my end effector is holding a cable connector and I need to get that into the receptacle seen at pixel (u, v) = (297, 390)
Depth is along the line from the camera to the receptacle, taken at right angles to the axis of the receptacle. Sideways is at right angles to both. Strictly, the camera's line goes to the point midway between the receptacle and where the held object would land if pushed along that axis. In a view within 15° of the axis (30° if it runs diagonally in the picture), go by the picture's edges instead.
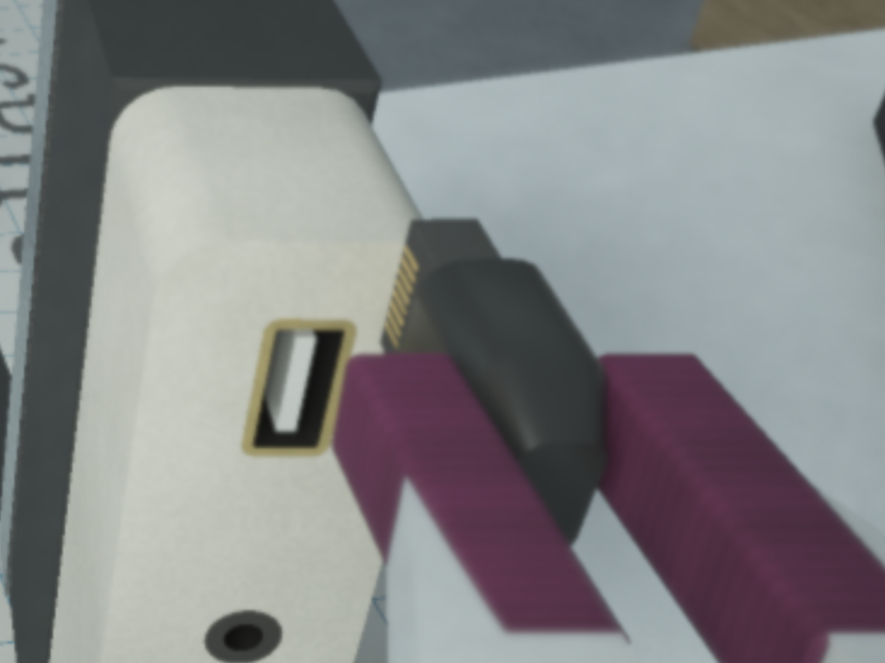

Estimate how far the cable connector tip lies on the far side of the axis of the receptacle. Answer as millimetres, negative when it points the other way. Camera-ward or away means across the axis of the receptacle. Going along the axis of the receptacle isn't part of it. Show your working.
Tip at (426,281), receptacle at (297,390)
Gap along the axis ≈ 0.4 mm
Pushed straight in, it lands at (425,279)
Its miss has a component of 55.6 px towards the camera
Scale that way ≈ 8.38 px/mm
Offset = 55.6 / 8.38 = 6.6 mm
Answer: -6.6
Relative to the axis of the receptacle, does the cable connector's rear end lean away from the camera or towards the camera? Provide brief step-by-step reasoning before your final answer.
Tip at (426,281)
20 mm back along its center line: (505,427)
If it were straight, that would be at (501,422)
The difference has a component of 6.6 px away from the camera
At about 9.18 px/mm, that's 6.6 / 9.18 = 0.7 mm
Its rear end leans asin(0.7 / 20) = 2° that way, so its tip points towards the camera
Answer: away
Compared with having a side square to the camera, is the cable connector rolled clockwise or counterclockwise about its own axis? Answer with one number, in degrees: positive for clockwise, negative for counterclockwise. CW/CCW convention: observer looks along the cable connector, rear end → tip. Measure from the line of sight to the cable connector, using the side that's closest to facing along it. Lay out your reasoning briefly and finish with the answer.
Across its tip, its midline runs from (393,282) to (459,281)
Square to the camera, that would run from (395,296) to (458,266)
So it's rolled about 33° clockwise
Answer: 33
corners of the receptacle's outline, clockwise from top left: (275,328), (346,328), (318,448), (251,447)
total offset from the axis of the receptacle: 15.9 mm
